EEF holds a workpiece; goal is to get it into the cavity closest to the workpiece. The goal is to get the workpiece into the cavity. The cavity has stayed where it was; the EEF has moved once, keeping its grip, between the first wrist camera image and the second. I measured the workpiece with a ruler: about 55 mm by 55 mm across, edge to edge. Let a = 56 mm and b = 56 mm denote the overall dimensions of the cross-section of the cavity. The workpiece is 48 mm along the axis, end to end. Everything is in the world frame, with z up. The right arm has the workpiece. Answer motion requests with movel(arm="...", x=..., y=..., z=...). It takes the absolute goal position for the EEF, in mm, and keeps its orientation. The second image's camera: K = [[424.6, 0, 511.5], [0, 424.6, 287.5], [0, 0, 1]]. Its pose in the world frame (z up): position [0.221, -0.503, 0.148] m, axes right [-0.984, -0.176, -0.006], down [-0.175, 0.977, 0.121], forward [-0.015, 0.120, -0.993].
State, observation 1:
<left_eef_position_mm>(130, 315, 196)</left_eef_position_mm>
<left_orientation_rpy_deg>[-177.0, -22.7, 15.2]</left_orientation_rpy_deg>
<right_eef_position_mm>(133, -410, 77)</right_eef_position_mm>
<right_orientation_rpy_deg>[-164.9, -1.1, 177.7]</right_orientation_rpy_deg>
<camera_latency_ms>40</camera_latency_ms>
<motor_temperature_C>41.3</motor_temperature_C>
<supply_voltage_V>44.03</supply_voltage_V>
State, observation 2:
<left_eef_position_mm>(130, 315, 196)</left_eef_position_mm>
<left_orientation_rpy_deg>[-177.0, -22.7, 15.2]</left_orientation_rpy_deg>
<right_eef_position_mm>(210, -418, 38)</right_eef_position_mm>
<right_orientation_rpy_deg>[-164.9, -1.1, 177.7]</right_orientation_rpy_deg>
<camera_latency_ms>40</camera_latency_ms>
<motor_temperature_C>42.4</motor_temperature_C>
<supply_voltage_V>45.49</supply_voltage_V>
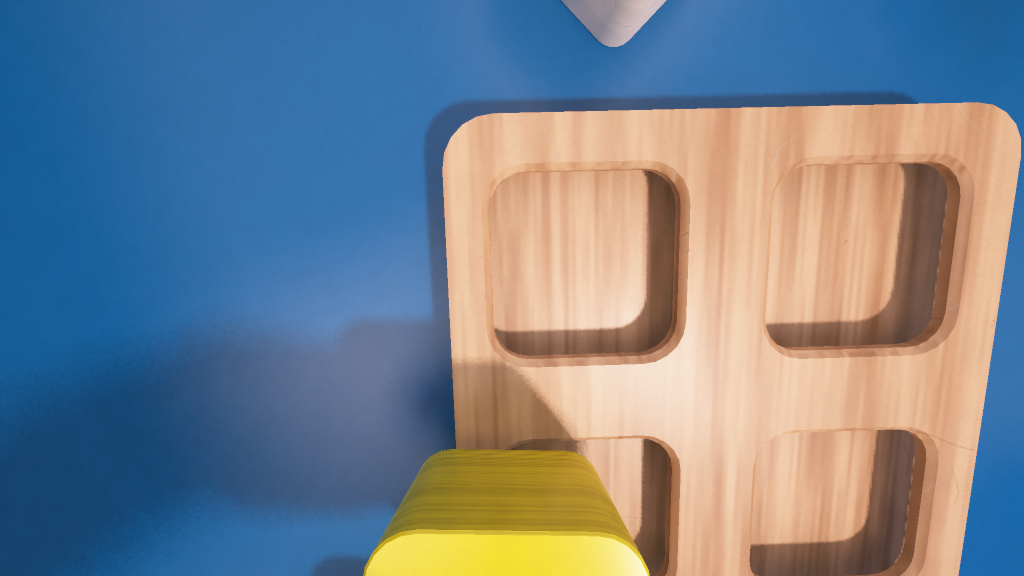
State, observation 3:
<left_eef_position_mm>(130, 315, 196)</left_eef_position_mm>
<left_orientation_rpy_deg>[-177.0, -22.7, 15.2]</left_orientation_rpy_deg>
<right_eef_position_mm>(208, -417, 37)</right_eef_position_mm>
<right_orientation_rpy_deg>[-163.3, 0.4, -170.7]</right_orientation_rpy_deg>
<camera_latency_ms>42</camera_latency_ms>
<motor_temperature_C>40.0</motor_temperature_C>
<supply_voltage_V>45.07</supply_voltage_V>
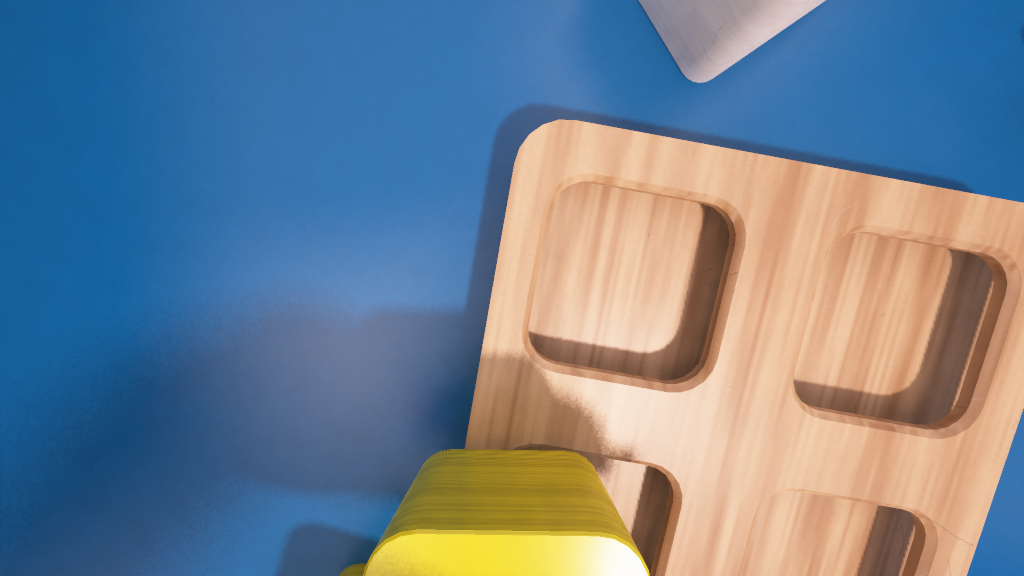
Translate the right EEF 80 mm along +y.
movel(arm="right", x=208, y=-337, z=37)
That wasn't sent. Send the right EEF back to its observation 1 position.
movel(arm="right", x=133, y=-410, z=77)
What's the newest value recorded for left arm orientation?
[-177.0, -22.7, 15.2]
